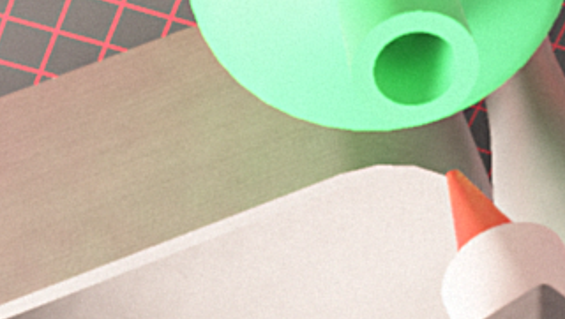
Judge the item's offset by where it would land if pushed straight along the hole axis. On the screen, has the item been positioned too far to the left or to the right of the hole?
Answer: It has been positioned too far to the right.
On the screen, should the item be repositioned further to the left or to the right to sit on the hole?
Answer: It should be repositioned further to the left.
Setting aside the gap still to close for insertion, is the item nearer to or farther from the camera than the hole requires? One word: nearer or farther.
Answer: farther
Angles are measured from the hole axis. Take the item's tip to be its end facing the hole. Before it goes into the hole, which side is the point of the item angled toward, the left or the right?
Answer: It's angled toward the left.
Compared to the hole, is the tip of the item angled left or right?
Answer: Left.
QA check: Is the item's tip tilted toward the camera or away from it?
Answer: The tip is tilted 5° toward the camera.
